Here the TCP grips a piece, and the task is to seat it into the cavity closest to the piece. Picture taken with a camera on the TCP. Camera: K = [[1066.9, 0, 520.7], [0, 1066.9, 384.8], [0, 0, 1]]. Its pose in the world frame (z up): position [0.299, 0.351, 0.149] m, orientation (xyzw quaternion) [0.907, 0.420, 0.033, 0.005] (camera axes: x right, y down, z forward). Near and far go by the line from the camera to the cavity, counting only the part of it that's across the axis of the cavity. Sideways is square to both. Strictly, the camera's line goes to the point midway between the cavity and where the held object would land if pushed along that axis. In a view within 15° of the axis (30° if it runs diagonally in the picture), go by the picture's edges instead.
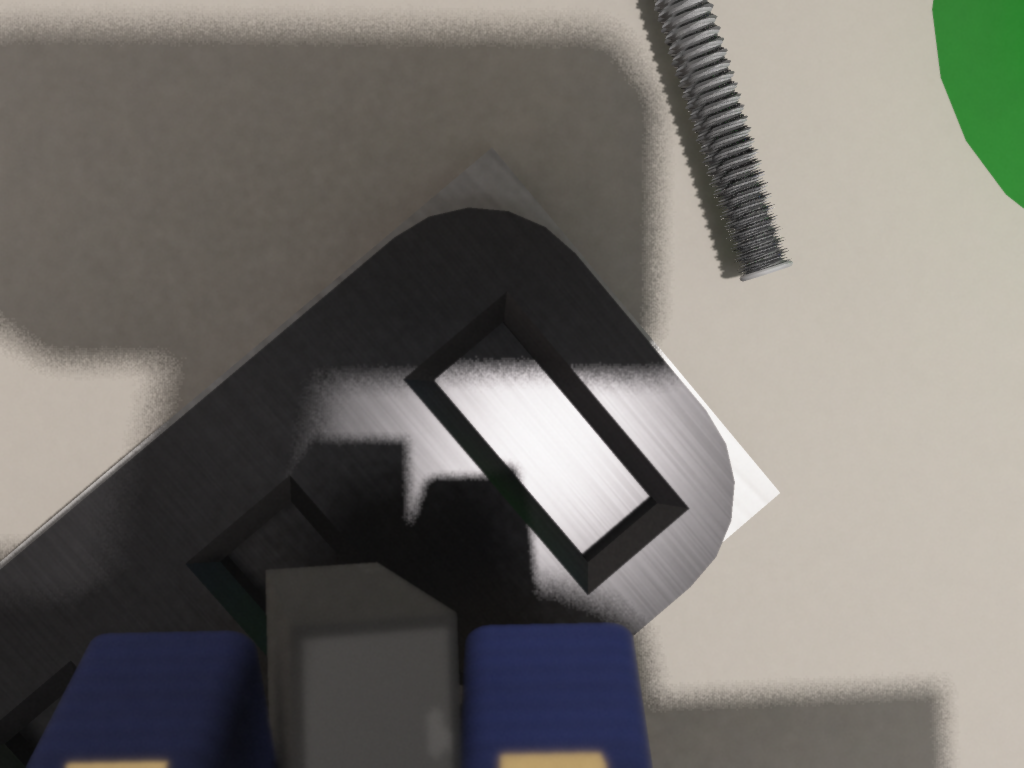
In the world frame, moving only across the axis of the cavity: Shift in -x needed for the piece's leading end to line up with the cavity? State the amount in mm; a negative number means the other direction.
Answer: 1.9
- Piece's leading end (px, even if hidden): (325, 720)
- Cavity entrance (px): (332, 627)

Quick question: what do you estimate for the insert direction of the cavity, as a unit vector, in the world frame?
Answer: [0.00, 0.00, -1.00]

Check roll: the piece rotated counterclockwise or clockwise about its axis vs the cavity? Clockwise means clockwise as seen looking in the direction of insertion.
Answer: Clockwise

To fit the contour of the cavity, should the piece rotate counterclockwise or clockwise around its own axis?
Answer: Counterclockwise
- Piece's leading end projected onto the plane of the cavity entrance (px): (358, 631)

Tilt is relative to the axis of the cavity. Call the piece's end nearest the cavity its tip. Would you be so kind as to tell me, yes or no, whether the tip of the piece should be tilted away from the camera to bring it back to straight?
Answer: No

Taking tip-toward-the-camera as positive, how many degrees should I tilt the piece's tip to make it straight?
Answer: 10.6 degrees
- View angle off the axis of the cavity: 16.2 degrees

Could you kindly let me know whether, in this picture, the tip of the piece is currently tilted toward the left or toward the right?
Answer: The tip is tilted toward the left.
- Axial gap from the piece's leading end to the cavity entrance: 24.3 mm

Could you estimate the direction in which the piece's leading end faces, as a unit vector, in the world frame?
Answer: [-0.06, -0.23, -0.97]
